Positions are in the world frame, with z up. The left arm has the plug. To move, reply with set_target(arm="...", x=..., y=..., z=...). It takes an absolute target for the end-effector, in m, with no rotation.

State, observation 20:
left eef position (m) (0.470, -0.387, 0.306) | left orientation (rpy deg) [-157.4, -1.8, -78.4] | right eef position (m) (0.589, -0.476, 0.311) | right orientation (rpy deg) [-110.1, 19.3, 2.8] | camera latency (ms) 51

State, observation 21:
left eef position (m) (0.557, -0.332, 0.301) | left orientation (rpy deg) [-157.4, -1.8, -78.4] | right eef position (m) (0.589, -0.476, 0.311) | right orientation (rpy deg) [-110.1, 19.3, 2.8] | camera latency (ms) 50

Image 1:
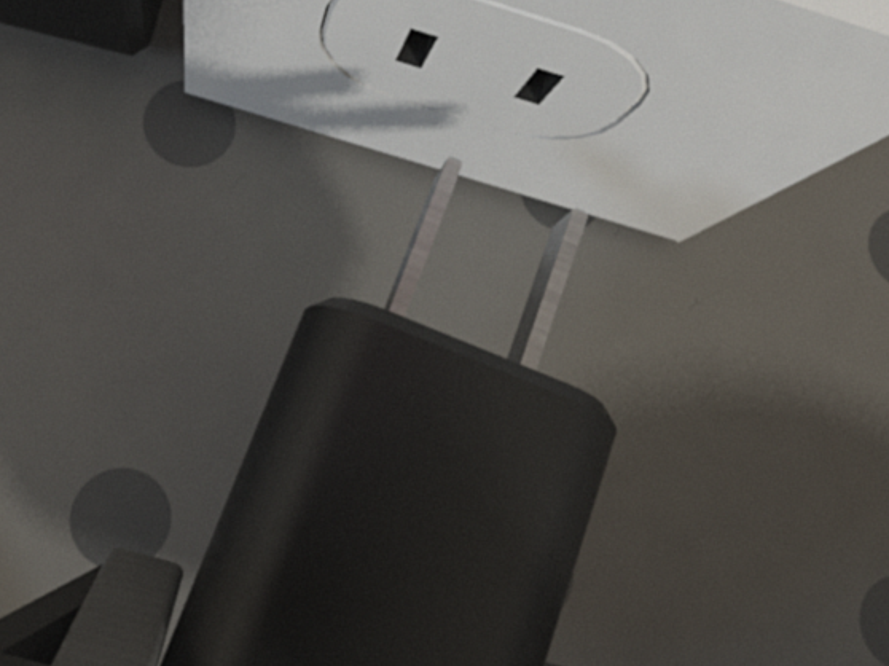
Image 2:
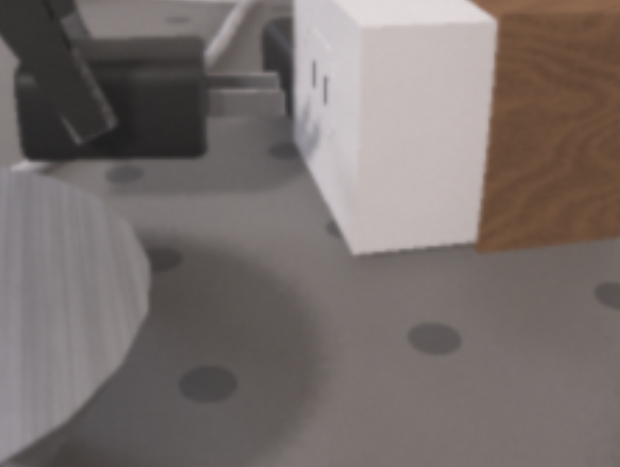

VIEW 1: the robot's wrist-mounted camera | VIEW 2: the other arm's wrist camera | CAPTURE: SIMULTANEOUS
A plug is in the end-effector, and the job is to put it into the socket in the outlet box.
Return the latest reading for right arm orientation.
[-110.1, 19.3, 2.8]
